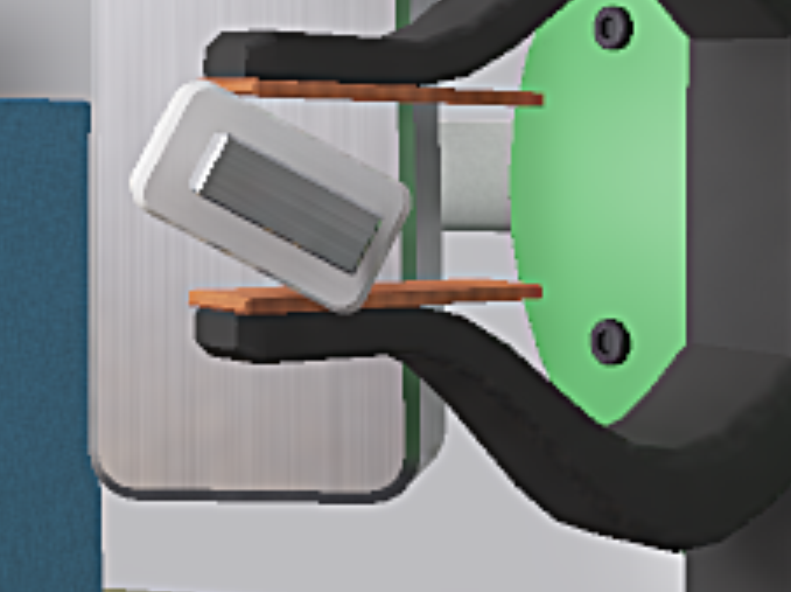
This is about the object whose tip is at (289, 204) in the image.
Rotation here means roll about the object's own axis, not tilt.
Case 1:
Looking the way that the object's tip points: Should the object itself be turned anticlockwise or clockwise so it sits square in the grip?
clockwise
